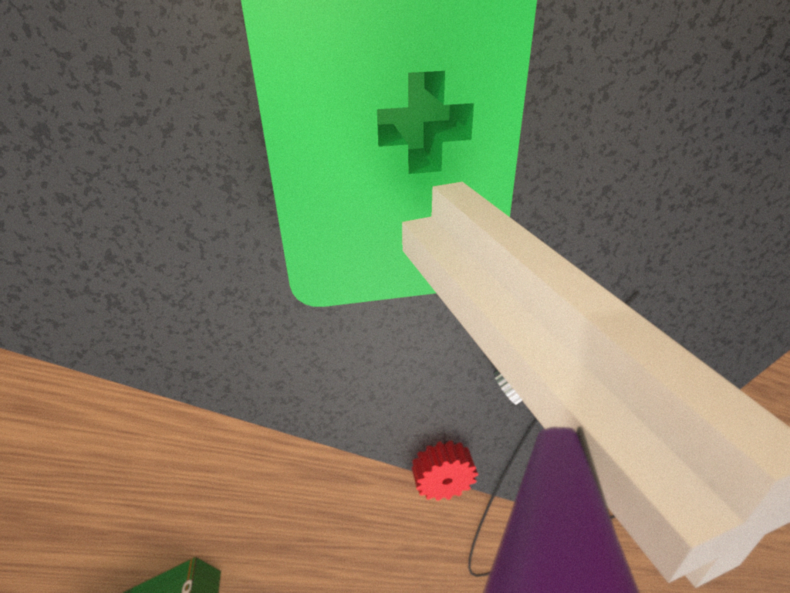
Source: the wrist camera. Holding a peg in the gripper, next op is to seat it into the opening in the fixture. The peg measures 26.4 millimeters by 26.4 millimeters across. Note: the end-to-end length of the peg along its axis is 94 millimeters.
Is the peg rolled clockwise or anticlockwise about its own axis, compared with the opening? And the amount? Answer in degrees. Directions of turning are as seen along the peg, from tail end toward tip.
0°
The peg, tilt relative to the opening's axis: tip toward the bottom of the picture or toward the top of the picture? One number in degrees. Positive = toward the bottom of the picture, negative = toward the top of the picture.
-1
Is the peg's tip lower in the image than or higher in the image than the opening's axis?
Lower
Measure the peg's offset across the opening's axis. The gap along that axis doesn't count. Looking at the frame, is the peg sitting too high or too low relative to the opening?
Too low
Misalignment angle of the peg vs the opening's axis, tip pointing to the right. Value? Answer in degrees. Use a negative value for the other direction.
-10
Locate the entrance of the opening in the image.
[425, 125]
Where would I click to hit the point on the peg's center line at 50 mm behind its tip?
[551, 331]
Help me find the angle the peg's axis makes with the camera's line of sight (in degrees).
37°
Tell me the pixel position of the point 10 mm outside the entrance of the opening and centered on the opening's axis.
[434, 134]
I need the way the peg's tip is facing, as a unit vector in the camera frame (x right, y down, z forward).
[-0.36, -0.53, 0.77]
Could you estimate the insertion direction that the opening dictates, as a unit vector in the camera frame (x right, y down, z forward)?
[-0.18, -0.55, 0.82]
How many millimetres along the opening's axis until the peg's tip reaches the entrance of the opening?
16.4 mm
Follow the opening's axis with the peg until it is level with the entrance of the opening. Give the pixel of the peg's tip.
[431, 205]
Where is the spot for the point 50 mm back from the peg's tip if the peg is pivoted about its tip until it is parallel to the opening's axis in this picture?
[512, 335]
